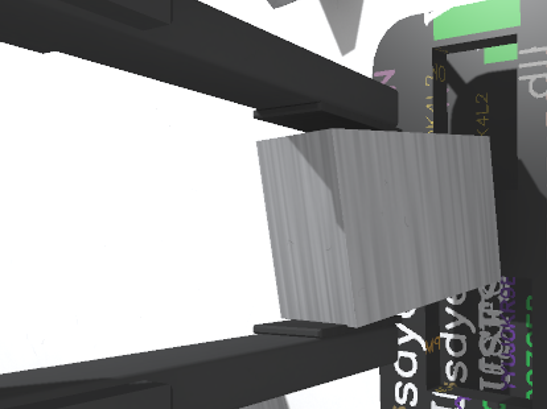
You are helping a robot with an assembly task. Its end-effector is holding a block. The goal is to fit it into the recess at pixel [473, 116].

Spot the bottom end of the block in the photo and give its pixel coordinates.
x=459, y=210
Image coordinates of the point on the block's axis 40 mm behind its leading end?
x=326, y=228
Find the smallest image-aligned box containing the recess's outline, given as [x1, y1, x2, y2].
[432, 33, 517, 191]
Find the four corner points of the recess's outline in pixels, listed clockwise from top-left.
x=432, y=47, x=516, y=33, x=517, y=189, x=434, y=191
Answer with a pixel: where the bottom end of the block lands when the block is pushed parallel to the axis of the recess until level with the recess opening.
x=470, y=211
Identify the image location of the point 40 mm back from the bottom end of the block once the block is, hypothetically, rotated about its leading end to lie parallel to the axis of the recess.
x=338, y=209
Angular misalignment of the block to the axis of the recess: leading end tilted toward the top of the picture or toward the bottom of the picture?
Up
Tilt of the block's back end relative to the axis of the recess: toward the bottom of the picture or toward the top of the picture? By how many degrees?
Down, 6.1°
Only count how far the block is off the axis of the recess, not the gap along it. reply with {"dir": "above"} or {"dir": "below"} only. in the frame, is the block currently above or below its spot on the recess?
{"dir": "below"}
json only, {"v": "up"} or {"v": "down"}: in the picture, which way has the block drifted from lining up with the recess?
{"v": "down"}
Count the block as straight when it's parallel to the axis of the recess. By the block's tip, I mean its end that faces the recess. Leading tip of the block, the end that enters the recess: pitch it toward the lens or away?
Away
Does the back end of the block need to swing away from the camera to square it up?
No
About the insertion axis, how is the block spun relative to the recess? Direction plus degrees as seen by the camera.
CCW 1.7°
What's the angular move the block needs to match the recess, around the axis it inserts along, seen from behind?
1.7 degrees clockwise
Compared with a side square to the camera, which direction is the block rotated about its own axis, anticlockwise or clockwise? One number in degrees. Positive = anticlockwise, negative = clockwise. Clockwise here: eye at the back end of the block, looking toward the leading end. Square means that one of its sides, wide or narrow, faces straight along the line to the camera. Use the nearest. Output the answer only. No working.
-4.1
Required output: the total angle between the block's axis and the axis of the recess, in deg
7.6°
